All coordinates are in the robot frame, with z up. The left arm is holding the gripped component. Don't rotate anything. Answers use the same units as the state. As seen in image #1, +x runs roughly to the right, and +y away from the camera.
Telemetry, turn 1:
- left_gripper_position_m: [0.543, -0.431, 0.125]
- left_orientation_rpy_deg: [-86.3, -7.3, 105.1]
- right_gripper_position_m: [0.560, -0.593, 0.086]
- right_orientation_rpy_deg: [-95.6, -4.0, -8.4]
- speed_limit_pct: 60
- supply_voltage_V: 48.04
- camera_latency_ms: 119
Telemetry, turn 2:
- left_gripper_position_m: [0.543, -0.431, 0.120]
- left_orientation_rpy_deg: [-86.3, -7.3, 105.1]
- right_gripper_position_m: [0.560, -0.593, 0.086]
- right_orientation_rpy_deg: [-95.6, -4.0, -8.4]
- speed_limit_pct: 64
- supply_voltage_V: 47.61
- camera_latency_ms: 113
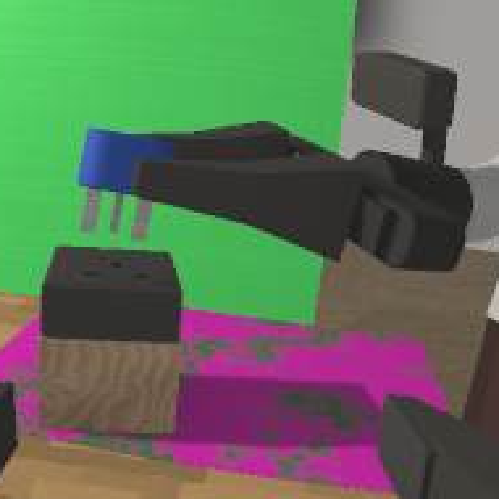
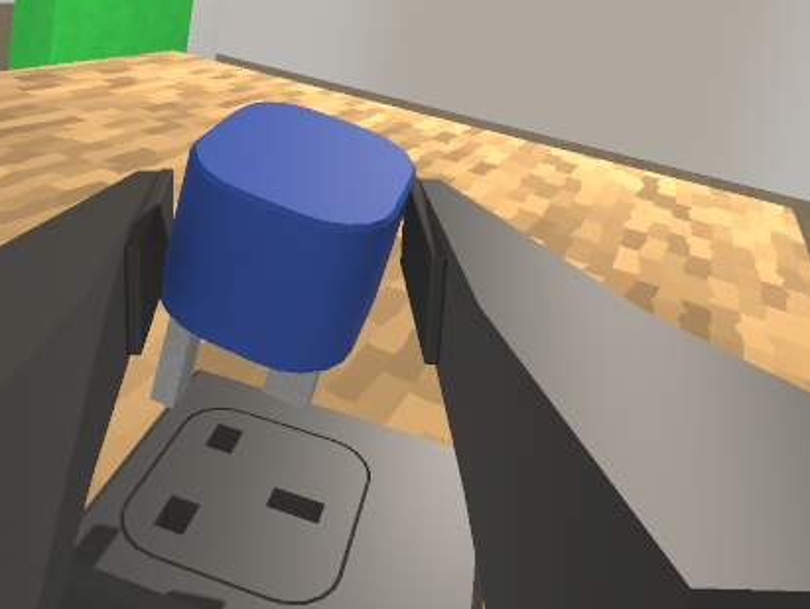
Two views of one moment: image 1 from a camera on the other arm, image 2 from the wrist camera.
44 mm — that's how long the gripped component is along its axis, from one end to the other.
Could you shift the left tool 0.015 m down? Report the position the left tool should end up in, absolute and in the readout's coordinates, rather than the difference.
[0.543, -0.431, 0.105]
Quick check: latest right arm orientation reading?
[-95.6, -4.0, -8.4]
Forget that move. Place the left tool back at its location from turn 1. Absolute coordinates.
[0.543, -0.431, 0.125]
